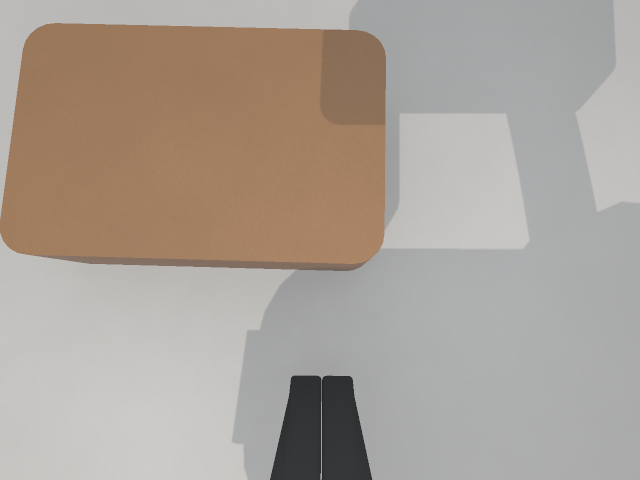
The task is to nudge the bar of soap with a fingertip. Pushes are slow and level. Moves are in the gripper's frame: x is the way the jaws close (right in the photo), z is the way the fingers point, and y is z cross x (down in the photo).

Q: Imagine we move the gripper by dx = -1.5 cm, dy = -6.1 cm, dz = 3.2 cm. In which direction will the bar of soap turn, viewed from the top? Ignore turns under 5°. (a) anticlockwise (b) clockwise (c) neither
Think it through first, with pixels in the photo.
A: The push goes from [321, 391] to [263, 114].
In the photo, it goes mostly up.
The center of mass is at [211, 156]. Projected to the push's height, it's at [214, 160].
The push's line passes right of the center of mass.
Pushing up, right of the center of mass, turns it counterclockwise.
Answer: a
